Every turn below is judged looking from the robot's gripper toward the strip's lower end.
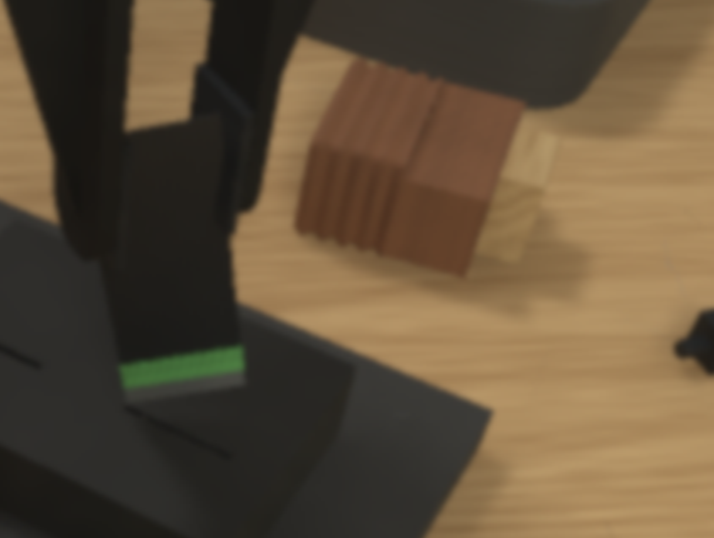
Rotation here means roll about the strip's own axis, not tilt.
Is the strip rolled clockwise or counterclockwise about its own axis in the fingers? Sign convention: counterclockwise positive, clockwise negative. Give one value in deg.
-24

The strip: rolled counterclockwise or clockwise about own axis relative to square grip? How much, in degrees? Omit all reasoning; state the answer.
clockwise, 24°
